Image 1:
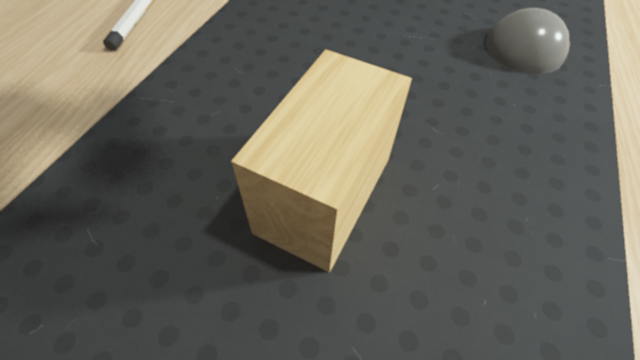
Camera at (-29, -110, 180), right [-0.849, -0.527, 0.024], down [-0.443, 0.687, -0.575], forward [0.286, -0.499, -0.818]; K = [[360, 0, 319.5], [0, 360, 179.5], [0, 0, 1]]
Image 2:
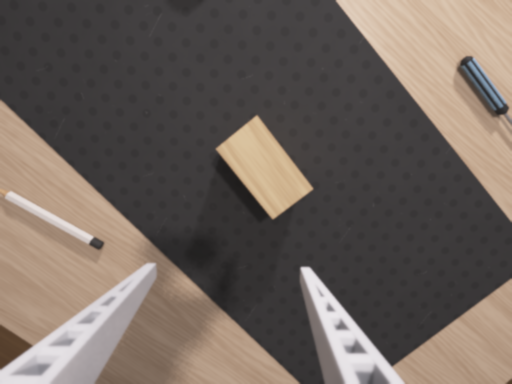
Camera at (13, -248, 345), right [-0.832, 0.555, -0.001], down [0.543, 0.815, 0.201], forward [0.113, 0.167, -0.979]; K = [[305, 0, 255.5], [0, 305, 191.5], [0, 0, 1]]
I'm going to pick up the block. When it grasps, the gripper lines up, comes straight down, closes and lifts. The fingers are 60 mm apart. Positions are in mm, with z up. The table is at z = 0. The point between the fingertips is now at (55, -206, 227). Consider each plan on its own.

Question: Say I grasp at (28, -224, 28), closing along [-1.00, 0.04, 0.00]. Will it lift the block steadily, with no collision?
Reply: Yes.

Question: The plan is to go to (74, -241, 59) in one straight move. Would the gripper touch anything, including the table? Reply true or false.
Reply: true

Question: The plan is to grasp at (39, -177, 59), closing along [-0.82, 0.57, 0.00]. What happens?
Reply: It slips out as the fingers close.

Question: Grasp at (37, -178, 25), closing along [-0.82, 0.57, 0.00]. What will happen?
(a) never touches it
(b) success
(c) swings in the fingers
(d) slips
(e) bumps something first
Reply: d

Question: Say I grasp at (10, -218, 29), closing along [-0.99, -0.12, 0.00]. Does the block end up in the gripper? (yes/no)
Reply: no

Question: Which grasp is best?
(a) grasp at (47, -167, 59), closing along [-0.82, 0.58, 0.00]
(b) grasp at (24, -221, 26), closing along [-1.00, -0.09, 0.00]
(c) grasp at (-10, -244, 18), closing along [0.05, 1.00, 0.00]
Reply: (b)
